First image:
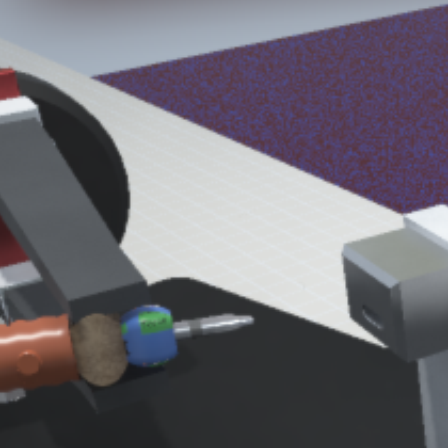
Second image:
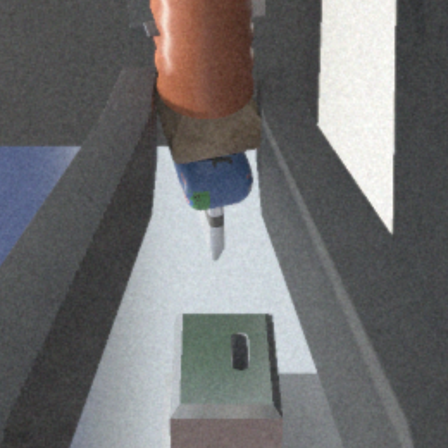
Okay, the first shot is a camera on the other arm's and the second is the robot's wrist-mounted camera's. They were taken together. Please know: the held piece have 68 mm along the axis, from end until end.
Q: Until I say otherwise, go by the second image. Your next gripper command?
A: Swing the held piece's back end 13° away from the camera, pivoting on its leading end. Twist it 14° clockwise, as seen from its back end. Move the held piece 6 mm right and 7 mm away from the camera. Then guide it straight in.
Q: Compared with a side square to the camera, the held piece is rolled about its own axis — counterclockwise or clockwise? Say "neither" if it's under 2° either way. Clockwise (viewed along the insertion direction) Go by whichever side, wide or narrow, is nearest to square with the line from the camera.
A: counterclockwise
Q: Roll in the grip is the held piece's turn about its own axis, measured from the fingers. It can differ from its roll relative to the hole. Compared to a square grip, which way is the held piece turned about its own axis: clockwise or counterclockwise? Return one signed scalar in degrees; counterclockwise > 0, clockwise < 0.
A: 14
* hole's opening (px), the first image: x=372, y=317
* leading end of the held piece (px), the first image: x=251, y=319
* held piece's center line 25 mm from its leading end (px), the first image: x=150, y=335
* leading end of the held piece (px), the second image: x=213, y=251
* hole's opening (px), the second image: x=240, y=351
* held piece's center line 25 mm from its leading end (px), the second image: x=208, y=159
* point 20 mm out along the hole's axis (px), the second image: x=241, y=274
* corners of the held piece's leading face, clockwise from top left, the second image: x=207, y=243, x=213, y=242, x=219, y=259, x=212, y=261
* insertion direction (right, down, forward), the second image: [0.00, 0.93, 0.38]
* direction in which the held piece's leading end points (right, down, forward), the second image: [0.03, 0.81, 0.58]
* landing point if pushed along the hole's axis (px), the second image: x=212, y=372
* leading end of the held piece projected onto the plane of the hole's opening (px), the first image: x=359, y=288
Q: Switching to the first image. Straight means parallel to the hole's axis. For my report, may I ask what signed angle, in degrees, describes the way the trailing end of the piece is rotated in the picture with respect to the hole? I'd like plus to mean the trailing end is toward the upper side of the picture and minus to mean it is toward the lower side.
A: +8°
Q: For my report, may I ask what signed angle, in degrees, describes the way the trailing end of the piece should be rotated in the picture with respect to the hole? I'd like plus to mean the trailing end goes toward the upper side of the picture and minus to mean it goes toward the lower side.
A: -8°
